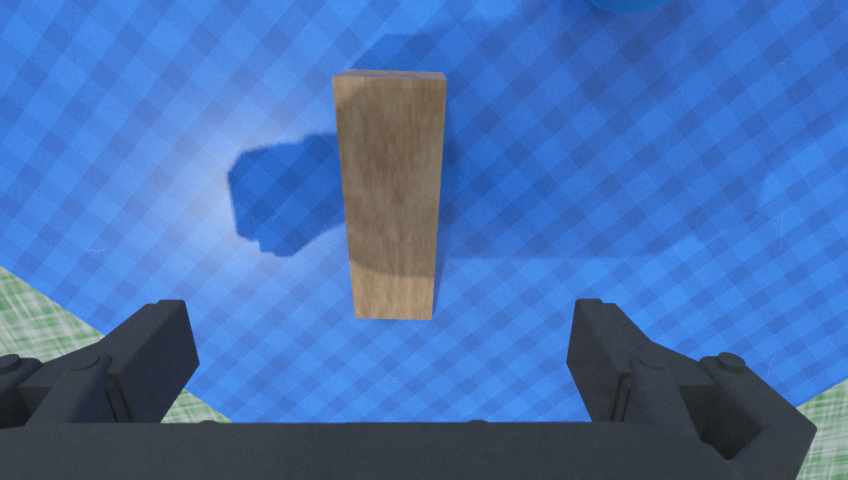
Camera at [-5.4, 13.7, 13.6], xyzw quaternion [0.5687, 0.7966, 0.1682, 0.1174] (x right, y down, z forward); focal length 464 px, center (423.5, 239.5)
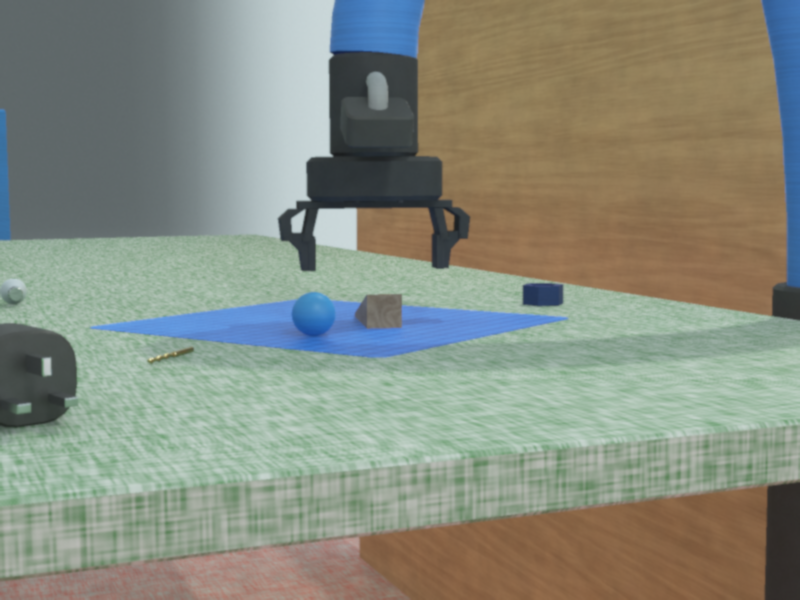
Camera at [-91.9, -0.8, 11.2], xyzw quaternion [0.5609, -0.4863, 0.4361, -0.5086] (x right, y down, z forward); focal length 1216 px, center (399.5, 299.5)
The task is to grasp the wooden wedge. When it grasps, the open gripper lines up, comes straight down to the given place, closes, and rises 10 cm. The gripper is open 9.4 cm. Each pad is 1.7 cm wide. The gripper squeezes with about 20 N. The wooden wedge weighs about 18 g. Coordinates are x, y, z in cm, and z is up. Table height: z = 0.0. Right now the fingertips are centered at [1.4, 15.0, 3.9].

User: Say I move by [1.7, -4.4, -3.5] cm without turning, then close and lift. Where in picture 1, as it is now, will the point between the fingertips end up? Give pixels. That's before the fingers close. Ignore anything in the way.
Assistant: [244, 274]

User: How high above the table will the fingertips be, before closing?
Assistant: 0.4 cm

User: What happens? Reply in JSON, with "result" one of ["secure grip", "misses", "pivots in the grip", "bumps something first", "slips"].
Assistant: {"result": "bumps something first"}

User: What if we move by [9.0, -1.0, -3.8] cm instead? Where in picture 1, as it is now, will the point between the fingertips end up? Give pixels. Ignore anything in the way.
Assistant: [297, 450]

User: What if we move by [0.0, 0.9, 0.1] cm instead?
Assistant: [414, 343]
